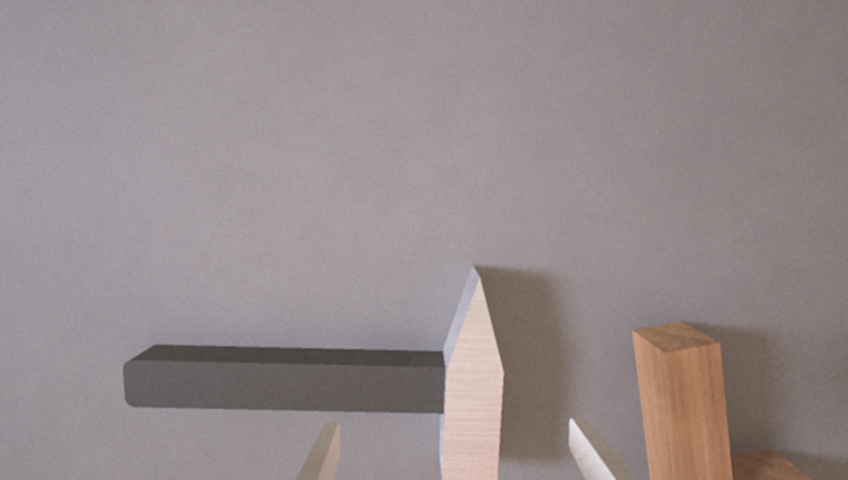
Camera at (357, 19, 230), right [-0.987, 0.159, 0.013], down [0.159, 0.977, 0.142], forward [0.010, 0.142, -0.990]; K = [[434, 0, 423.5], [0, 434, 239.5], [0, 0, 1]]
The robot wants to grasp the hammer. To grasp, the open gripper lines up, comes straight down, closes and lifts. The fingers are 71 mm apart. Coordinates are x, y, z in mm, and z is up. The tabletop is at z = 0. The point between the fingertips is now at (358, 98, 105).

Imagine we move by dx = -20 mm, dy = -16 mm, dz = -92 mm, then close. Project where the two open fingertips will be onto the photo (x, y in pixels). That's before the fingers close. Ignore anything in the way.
(404, 296) and (542, 294)

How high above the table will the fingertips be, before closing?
14 mm

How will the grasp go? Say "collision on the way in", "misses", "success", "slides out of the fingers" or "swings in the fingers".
swings in the fingers

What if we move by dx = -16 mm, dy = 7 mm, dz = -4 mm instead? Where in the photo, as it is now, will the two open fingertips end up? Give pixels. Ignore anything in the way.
(394, 442) and (616, 438)
